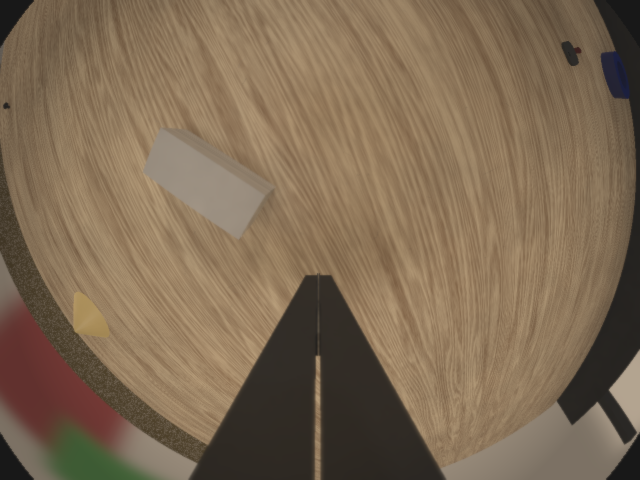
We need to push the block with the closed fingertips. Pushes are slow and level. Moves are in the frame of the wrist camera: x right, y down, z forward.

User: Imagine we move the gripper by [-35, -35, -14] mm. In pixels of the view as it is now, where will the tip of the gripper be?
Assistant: [242, 212]

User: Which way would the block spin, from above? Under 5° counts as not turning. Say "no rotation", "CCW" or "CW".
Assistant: no rotation
